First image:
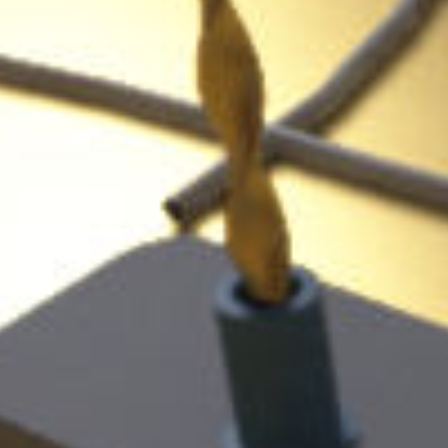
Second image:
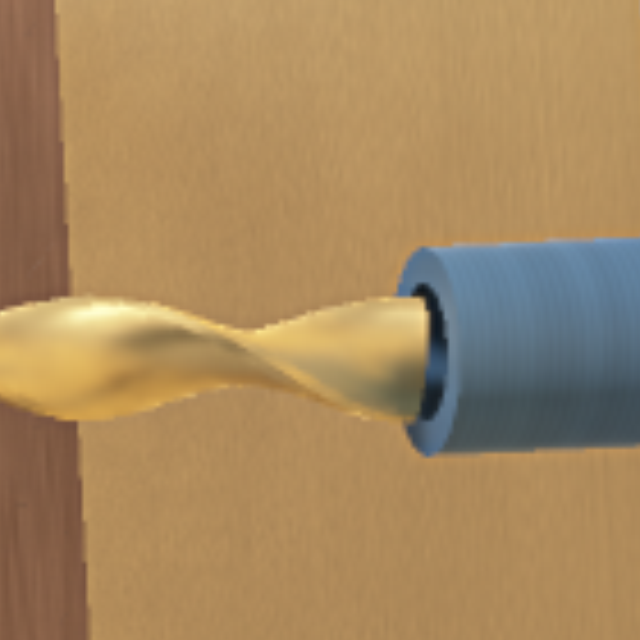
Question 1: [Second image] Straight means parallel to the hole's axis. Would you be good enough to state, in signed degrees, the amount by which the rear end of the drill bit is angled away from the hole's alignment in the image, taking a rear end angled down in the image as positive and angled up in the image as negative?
-3°
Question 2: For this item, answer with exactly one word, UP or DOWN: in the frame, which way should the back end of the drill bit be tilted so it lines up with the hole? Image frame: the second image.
DOWN
